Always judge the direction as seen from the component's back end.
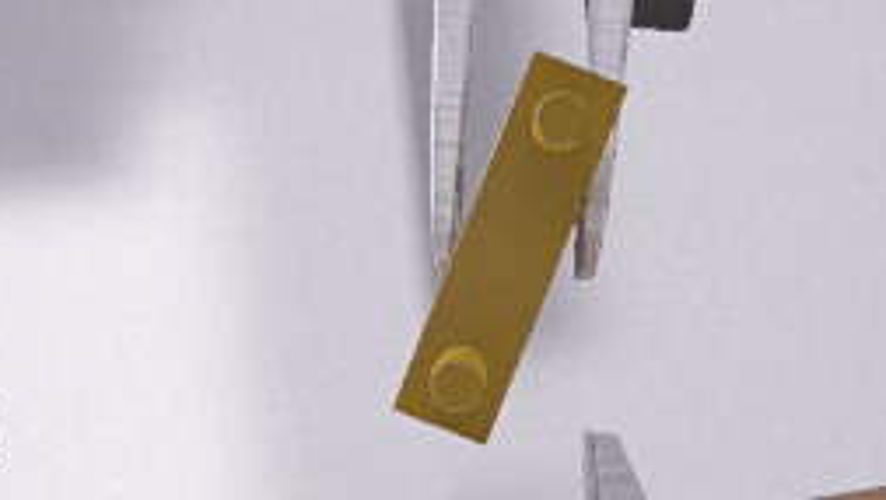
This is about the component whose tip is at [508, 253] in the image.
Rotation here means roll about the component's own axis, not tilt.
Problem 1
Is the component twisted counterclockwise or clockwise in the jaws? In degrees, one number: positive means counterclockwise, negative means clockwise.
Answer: 18
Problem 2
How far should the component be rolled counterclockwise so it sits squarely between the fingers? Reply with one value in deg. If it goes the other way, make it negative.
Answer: -18
